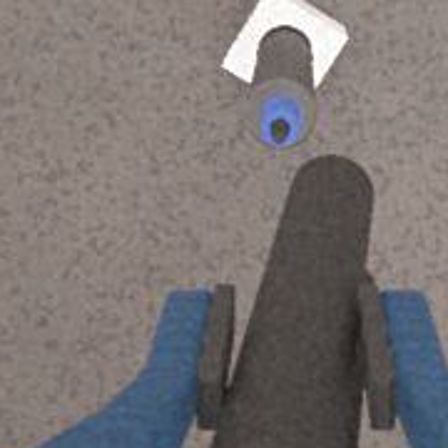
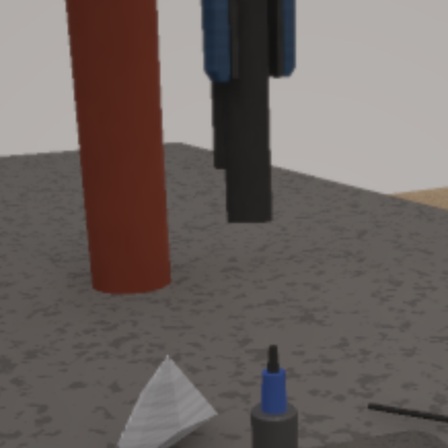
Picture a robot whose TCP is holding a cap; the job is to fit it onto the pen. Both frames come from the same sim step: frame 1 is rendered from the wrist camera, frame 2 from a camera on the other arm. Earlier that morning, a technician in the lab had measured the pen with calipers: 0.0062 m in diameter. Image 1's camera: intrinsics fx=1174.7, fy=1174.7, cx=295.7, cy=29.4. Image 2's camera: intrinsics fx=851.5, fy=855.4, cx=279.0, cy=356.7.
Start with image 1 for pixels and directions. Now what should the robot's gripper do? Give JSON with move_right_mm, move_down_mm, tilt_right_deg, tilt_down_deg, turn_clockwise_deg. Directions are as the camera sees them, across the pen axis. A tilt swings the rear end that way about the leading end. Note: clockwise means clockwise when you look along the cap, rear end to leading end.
{"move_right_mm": -6.5, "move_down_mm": 0.2, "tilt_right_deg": 6, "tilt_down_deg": -7, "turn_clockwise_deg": 0}

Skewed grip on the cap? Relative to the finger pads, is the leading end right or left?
Right
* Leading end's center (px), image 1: [332, 193]
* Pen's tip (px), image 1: [279, 137]
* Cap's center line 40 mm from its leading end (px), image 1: [293, 377]
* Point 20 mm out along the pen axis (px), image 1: [277, 173]
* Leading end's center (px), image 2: [249, 222]
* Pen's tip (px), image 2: [272, 346]
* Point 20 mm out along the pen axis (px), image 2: [271, 262]
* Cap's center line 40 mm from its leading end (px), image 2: [243, 26]
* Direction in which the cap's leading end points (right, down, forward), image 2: [0.02, 0.98, 0.20]
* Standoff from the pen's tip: 30.3 mm
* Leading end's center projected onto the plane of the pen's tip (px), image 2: [253, 353]
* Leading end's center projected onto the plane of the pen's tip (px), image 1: [325, 136]
